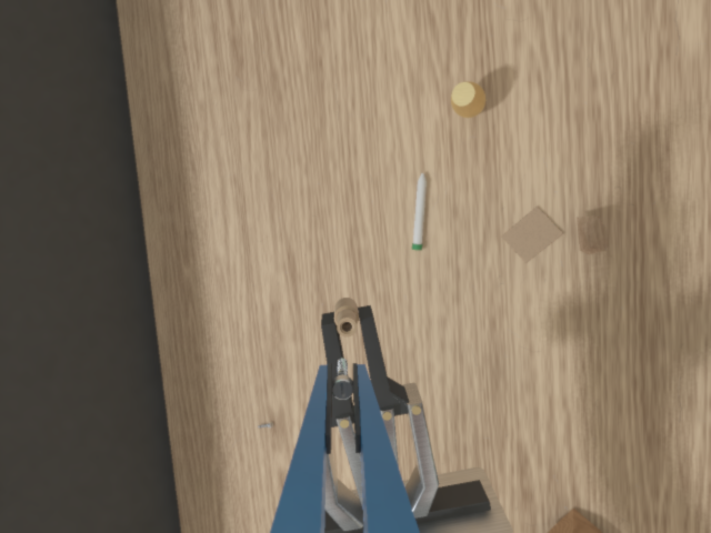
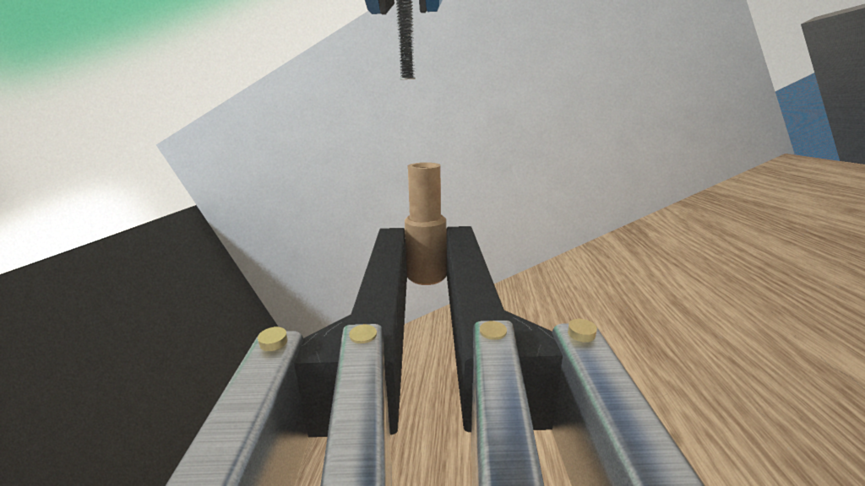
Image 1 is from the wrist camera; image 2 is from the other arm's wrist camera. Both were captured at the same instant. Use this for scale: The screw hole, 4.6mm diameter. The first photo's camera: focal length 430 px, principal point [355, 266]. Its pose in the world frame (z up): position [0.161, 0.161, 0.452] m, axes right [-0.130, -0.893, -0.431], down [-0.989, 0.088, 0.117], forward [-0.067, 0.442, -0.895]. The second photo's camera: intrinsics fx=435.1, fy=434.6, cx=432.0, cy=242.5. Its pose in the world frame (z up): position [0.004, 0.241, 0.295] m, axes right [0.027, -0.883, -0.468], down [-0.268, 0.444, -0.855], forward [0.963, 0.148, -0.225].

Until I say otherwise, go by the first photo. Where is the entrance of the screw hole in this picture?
[347, 327]
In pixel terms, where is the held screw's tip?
[342, 362]
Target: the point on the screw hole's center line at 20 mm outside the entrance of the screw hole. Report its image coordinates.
[347, 342]
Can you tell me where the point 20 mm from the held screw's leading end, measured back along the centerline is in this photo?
[342, 385]
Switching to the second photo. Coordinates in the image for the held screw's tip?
[407, 79]
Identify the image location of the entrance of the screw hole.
[424, 165]
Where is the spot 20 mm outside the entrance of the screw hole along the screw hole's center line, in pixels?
[422, 86]
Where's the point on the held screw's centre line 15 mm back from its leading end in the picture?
[404, 7]
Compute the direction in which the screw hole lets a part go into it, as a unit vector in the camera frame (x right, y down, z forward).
[0.02, 0.93, 0.36]
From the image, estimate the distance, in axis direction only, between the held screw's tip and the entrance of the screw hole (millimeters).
22 mm
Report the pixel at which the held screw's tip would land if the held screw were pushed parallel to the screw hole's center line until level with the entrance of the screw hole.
[410, 171]
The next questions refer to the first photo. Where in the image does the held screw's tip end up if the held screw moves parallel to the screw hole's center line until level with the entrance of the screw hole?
[342, 343]
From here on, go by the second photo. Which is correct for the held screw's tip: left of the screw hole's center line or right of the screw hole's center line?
left
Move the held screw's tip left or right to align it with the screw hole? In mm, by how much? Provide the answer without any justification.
right, 3 mm
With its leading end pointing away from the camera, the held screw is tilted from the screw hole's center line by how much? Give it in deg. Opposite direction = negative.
2
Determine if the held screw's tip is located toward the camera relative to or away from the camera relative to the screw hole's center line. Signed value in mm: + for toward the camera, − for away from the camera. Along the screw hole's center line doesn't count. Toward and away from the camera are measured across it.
7
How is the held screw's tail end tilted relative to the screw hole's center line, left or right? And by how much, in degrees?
0 degrees
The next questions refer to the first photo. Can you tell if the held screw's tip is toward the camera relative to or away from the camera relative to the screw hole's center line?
away
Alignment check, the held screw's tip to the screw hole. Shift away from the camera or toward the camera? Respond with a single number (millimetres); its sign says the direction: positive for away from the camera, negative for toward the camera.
-8
